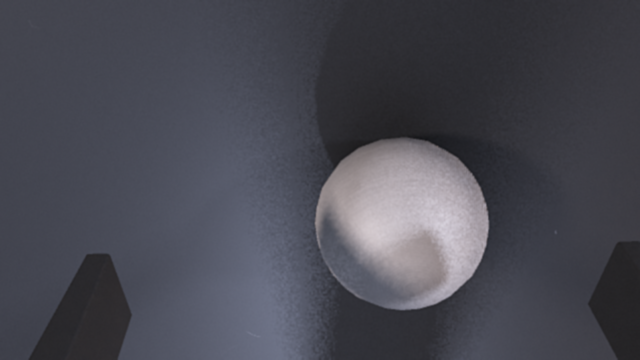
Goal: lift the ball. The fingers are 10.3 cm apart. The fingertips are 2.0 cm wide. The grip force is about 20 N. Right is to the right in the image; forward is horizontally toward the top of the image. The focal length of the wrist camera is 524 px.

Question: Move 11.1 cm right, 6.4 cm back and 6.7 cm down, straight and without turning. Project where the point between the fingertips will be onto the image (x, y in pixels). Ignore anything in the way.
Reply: (619, 255)

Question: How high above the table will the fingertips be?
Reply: 0.8 cm

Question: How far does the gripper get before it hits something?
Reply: About 6.6 cm
